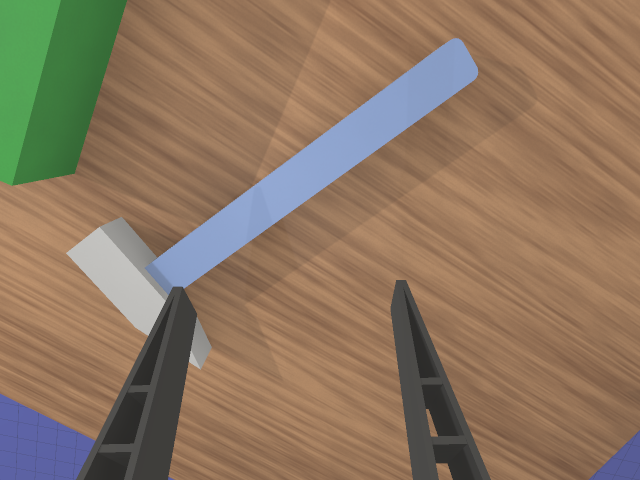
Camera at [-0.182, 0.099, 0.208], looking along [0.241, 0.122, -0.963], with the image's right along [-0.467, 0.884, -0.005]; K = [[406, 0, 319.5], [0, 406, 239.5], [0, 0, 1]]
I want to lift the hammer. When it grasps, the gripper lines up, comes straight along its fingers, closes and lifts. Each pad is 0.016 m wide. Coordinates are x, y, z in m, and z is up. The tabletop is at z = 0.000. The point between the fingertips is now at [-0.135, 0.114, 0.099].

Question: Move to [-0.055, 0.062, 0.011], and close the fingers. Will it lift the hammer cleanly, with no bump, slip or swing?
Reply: Yes

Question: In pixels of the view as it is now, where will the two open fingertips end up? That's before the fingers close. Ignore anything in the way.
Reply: [93, 312] and [203, 308]

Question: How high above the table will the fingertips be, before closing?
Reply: 0.011 m

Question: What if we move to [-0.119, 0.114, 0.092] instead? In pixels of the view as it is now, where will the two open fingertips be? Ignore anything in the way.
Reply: [177, 332] and [363, 326]

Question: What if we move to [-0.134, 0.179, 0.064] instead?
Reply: [369, 337] and [520, 333]
